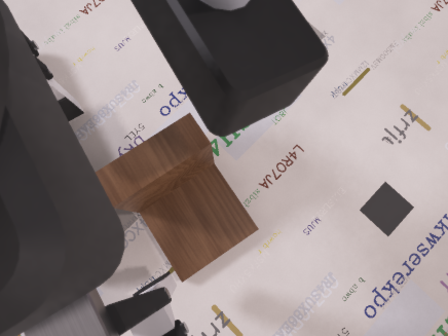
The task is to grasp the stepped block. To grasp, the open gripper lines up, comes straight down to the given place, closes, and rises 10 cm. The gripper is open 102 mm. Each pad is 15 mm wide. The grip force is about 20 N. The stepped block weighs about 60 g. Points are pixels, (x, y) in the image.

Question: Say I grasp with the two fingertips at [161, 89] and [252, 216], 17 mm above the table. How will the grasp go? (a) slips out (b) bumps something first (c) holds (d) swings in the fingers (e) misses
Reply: c
